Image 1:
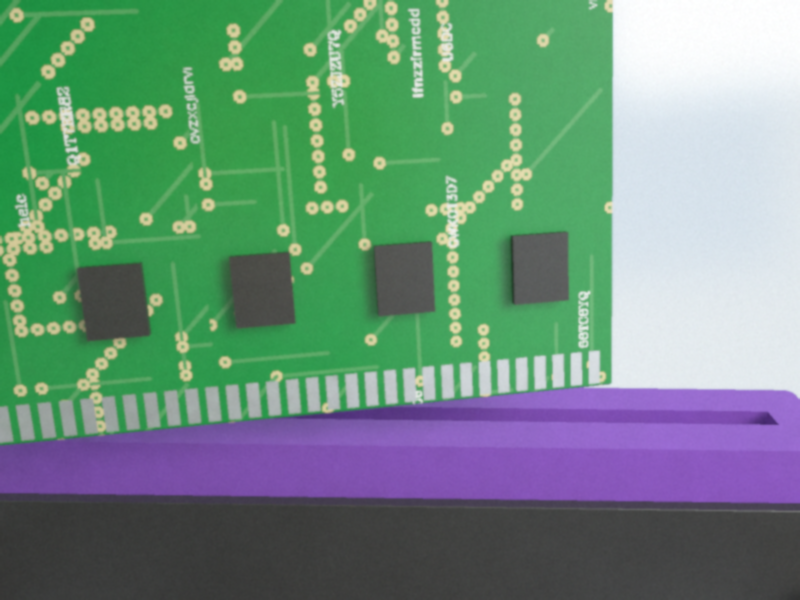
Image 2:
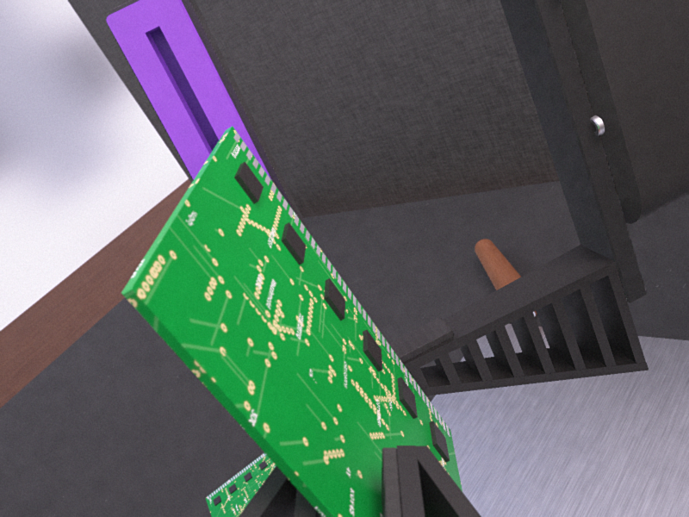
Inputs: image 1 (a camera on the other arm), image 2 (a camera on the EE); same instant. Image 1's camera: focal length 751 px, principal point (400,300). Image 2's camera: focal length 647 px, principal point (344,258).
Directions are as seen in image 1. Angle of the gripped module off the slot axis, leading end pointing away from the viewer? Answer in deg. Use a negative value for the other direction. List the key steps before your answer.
If it were straight, the gripped module would be seen about 59° from end-on
It's seen about 70° from end-on
Its tail end leans 70 - 59 = 11° away from the viewer, so its leading end points toward the viewer
Answer: -11
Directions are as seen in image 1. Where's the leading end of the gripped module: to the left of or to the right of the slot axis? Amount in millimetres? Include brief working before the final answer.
Leading end at (197,423), slot at (398,413)
Gap along the axis ≈ 5.6 mm
Pushed straight in, it lands at (202,469)
Its miss has a component of 198.4 px to the left
Scale that way ≈ 9.01 px/mm
Offset = 198.4 / 9.01 = 22.0 mm
Answer: 22.0 mm left
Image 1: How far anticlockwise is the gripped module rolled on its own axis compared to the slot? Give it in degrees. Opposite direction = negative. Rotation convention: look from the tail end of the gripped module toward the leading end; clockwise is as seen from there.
8
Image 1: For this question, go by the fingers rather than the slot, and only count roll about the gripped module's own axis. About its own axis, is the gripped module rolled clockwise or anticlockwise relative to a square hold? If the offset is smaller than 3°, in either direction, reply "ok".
anticlockwise
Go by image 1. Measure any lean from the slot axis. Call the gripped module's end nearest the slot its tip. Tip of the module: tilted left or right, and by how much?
Right by 2°
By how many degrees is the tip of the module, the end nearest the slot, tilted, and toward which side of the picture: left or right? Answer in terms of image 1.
2° to the right
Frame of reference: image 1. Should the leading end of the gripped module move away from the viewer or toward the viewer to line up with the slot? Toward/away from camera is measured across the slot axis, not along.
away
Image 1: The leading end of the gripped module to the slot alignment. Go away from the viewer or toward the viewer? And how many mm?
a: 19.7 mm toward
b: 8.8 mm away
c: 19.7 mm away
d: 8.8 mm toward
b
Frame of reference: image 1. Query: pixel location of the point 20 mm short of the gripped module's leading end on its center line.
(174,228)
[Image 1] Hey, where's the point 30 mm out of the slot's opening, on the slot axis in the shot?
(402,163)
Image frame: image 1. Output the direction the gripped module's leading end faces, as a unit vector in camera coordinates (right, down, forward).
[0.05, 0.98, 0.21]
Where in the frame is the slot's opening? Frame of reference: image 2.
(258,231)
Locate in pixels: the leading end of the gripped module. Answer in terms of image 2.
(351,297)
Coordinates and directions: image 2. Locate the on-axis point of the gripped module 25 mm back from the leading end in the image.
(350,366)
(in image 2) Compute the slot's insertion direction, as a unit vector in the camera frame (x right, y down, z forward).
[-0.13, -0.32, 0.94]
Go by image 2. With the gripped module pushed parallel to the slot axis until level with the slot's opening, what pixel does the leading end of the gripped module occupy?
(347,287)
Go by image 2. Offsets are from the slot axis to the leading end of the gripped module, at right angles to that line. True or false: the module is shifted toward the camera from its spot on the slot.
False
